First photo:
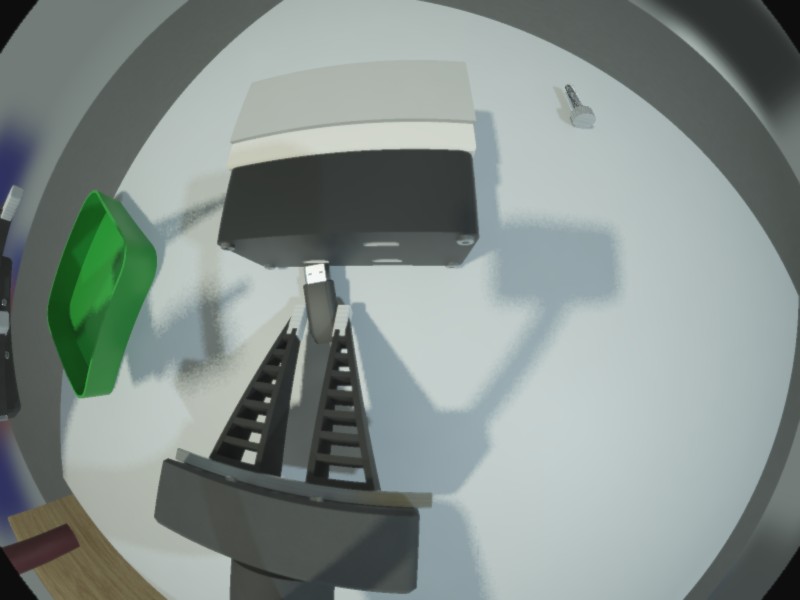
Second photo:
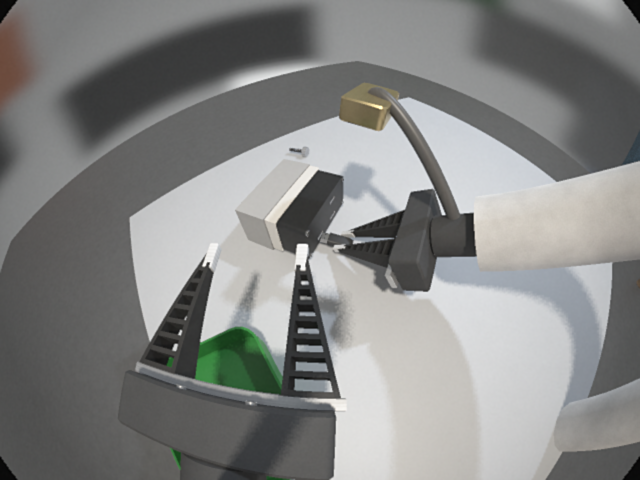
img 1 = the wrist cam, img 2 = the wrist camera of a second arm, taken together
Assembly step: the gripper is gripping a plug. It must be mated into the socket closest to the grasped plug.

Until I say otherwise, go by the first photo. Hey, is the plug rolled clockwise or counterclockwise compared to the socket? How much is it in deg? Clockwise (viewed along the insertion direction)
Counterclockwise, 1 degree
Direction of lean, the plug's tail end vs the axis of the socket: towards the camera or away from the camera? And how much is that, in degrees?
Away, 4 degrees
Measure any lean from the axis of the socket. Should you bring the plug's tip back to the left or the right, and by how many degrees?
The right, 11°
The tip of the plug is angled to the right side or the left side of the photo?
It is angled to the left side.
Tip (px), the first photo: (315, 265)
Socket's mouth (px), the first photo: (314, 261)
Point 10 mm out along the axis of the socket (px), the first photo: (313, 280)
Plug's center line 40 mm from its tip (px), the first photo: (327, 341)
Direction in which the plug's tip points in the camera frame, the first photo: [-0.15, -0.99, -0.02]
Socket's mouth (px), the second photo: (320, 234)
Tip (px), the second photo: (321, 236)
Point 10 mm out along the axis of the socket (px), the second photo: (327, 237)
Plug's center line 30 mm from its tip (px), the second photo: (344, 242)
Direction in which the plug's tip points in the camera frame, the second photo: [-0.96, -0.27, 0.10]
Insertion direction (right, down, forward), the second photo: [-0.90, -0.31, 0.31]
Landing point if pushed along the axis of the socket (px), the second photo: (320, 235)
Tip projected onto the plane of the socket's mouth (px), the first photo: (316, 262)
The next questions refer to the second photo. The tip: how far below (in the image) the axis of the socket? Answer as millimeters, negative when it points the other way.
1.2
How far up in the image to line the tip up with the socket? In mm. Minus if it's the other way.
1.2
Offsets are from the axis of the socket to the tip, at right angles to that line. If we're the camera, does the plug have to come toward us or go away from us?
toward us
